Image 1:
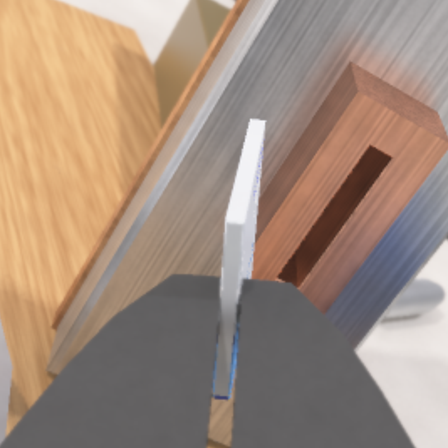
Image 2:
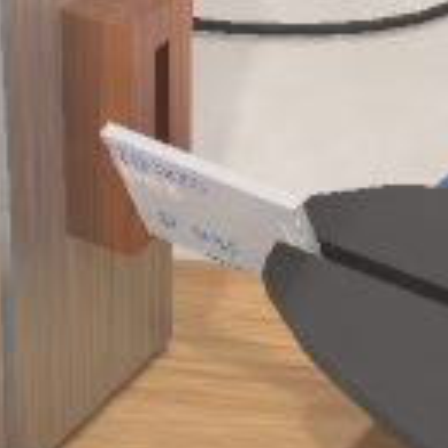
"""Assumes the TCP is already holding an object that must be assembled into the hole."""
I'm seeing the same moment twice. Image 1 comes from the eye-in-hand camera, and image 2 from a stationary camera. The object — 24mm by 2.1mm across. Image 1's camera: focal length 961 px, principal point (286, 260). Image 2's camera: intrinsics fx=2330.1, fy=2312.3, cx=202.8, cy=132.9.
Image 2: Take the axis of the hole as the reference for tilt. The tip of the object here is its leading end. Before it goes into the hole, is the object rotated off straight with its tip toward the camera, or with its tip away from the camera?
It's rotated with its tip away from the camera.

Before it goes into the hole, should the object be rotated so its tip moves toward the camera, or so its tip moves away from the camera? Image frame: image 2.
It should be rotated so its tip moves toward the camera.

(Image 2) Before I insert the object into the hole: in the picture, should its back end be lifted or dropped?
Lifted

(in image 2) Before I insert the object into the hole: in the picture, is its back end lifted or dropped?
Dropped

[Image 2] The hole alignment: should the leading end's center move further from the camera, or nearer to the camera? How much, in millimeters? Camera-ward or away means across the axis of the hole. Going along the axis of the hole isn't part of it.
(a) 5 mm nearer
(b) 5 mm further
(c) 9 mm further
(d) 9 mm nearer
c

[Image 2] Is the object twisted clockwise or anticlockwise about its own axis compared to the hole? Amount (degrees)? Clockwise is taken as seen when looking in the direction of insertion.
anticlockwise, 26 deg

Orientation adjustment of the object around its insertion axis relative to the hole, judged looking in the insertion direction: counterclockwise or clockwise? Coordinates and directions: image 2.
clockwise

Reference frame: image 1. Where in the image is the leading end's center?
(251, 198)

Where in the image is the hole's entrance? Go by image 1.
(332, 220)

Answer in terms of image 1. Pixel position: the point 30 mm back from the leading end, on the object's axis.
(229, 306)

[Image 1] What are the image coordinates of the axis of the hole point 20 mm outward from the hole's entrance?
(344, 295)

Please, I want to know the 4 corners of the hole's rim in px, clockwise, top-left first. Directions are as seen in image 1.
(370, 146), (392, 158), (298, 289), (277, 278)

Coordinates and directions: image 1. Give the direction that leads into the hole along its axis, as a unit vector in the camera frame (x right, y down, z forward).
[-0.03, -0.52, 0.85]

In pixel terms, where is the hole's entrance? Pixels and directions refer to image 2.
(162, 123)

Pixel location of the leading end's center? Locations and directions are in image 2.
(128, 178)

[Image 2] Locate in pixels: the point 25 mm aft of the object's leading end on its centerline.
(274, 237)

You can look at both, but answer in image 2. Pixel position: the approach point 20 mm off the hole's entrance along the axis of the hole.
(284, 161)

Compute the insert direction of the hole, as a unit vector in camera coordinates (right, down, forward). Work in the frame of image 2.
[-0.86, -0.27, 0.44]

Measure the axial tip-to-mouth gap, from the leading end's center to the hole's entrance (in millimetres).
2 mm

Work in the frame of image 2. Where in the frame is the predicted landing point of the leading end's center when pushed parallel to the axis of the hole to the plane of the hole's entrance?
(113, 173)

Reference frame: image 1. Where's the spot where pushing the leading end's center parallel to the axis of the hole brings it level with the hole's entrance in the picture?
(251, 190)
